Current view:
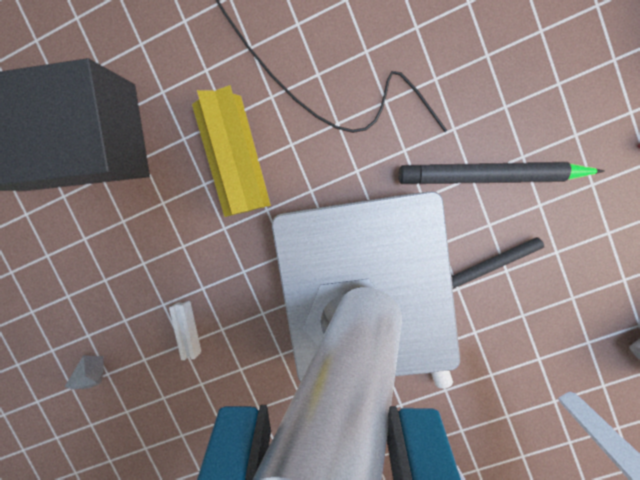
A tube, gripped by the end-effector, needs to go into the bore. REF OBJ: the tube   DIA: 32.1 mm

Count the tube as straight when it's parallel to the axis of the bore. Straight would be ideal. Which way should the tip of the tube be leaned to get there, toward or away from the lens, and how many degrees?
Away from the lens, 11°
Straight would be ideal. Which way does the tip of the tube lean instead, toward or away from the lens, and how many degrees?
Toward the lens, 11°
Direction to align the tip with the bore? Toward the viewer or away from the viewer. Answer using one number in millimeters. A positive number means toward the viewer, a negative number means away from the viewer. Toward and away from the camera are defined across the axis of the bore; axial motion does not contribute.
-7.4
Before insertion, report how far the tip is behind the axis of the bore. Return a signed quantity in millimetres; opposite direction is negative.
-7.4
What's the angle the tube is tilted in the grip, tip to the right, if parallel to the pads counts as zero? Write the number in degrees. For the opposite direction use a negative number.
17
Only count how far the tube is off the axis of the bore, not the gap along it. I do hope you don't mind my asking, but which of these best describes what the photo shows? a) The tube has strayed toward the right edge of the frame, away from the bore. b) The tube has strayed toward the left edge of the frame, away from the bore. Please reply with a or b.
a
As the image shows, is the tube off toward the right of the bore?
Yes
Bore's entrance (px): [350, 322]
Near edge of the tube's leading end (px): [363, 287]
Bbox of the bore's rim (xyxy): [320, 293, 380, 350]
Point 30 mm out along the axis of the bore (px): [351, 348]
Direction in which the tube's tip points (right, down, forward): [0.31, -0.33, 0.89]
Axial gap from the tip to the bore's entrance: 12.3 mm
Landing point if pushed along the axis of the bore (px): [367, 307]
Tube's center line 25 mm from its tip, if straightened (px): [374, 337]
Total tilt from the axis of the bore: 19 degrees
